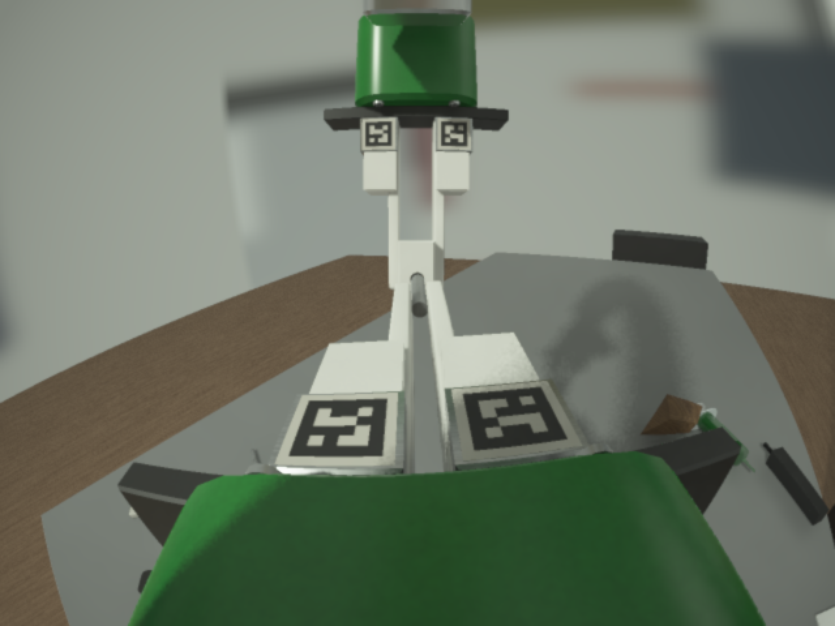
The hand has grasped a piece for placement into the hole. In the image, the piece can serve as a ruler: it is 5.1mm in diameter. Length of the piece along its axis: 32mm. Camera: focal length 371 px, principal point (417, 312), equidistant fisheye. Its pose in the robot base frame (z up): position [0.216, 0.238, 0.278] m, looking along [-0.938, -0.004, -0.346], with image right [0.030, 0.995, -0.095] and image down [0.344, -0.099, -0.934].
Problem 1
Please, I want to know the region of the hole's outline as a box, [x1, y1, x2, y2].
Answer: [410, 272, 424, 286]

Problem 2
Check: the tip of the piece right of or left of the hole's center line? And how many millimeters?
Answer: left, 0.1 mm

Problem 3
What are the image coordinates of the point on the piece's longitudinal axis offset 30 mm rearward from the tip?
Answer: (419, 307)

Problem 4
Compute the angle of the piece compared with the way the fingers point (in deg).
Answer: 2 deg

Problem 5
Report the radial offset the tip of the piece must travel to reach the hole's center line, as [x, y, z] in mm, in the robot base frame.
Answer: [0.1, 0.0, -0.4]

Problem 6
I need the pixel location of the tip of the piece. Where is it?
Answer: (417, 281)

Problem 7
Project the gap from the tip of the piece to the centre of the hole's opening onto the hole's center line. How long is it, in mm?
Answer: Unclear when looking along the axis: about 10 to 27 mm. A side view would settle it.

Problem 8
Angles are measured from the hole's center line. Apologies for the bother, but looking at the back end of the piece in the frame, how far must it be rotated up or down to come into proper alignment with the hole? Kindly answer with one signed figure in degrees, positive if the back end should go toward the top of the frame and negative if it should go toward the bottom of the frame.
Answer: +13°

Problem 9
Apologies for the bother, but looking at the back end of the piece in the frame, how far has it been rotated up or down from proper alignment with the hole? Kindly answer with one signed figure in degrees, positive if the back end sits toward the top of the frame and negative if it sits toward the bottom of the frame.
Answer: -13°

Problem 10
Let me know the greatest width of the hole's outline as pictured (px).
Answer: 14 px

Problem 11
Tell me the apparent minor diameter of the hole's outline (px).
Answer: 14 px

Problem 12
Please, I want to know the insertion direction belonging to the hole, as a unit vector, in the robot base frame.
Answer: [-0.98, 0.00, -0.21]

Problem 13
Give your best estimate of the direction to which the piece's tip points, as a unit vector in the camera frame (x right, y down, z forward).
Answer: [-0.02, -0.36, 0.93]
